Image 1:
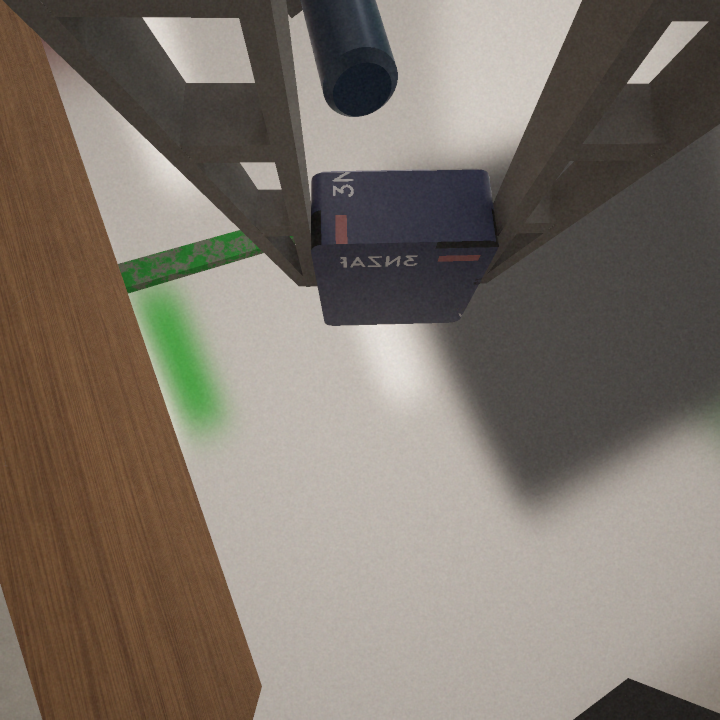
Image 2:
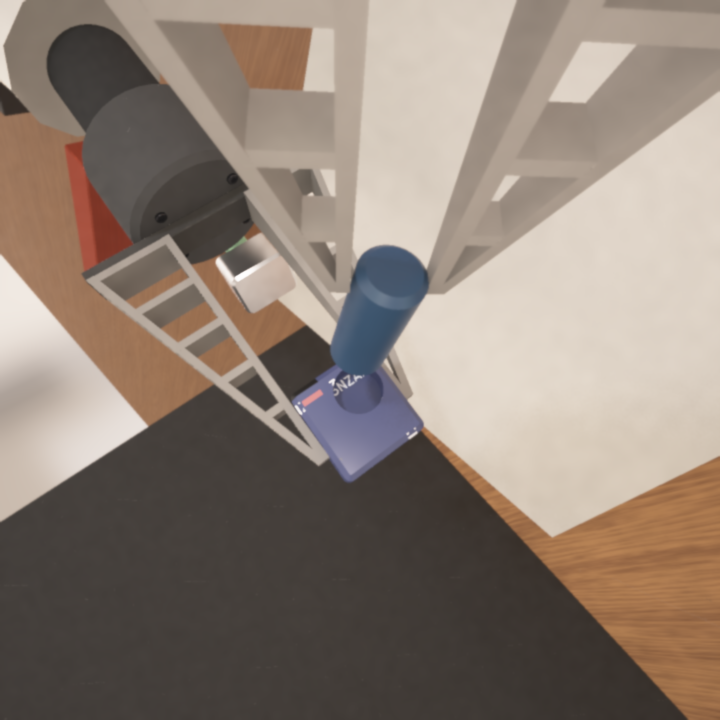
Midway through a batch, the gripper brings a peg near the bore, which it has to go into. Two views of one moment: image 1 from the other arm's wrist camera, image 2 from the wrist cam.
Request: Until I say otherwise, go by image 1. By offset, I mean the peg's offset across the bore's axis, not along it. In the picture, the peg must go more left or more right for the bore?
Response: More right
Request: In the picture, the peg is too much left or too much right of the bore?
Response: Too much left
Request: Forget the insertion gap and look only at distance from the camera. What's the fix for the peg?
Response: Move it away from the camera.
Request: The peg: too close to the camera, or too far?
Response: Too close
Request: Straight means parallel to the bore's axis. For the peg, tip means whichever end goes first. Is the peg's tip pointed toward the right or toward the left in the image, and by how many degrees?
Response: Toward the right, 10.3°
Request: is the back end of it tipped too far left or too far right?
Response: left
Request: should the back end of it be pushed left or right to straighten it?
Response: right
